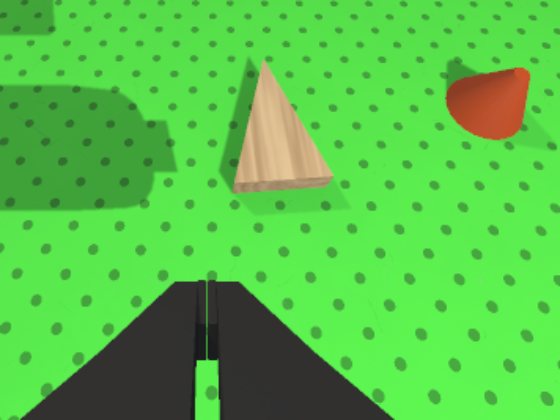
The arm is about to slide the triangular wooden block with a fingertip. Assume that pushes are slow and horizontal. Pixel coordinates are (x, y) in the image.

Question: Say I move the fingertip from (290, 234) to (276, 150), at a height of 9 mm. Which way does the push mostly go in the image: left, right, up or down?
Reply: up

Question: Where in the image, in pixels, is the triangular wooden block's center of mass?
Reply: (274, 141)

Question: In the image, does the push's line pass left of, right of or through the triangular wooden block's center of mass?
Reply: Through it

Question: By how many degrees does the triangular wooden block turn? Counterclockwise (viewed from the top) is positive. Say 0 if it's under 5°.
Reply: 0
